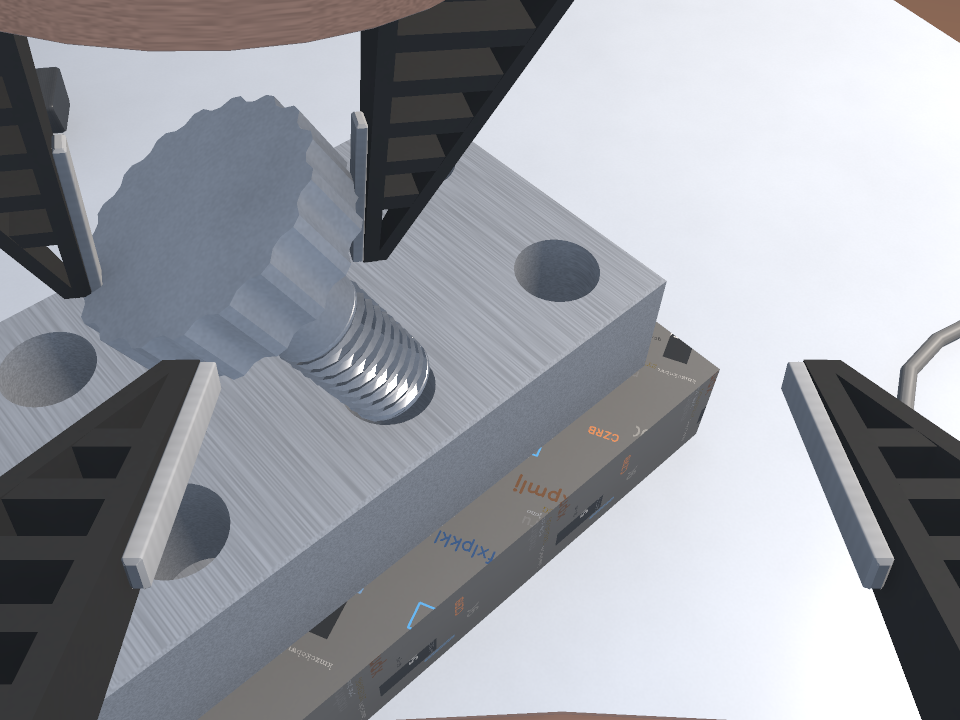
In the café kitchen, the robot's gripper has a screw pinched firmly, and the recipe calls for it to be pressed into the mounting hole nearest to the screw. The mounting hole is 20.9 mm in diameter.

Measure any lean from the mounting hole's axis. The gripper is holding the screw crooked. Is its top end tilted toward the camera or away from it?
toward
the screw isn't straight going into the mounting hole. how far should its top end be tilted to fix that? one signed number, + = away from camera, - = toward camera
+4°
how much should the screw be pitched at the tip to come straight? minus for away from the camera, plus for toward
+4°
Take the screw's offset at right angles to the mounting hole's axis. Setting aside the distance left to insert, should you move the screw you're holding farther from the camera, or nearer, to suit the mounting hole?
Farther
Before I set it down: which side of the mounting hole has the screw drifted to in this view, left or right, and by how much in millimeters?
Right, 1 millimeter
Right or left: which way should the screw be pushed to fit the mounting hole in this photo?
It should be pushed to the left.
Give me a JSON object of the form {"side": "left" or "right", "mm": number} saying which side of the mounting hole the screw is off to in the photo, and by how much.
{"side": "right", "mm": 1}
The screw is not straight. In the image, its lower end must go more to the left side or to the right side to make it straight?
left
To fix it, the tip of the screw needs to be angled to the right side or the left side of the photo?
It needs to be angled to the left side.
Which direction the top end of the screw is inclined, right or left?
It is inclined to the left.
